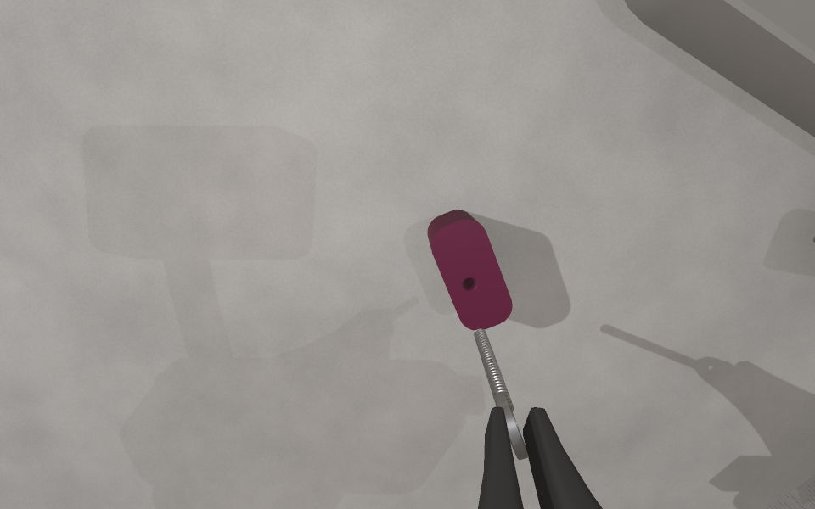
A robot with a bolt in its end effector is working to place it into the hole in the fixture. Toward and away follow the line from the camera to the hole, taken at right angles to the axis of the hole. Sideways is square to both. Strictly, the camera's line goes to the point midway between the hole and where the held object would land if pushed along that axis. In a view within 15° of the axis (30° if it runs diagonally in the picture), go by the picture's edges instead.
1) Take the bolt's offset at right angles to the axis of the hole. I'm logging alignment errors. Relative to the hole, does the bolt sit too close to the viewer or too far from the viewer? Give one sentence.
It sits too far from the viewer.

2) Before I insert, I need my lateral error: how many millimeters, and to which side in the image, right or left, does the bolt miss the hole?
4 mm, left

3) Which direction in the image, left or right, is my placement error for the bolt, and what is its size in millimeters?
Left, 4 mm

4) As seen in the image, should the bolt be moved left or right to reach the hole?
Right

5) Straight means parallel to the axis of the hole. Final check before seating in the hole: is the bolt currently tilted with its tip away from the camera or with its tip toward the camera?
It is tilted with its tip 7° toward the camera.

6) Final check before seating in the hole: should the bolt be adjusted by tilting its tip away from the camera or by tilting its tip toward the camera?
It should be adjusted by tilting its tip 7° away from the camera.
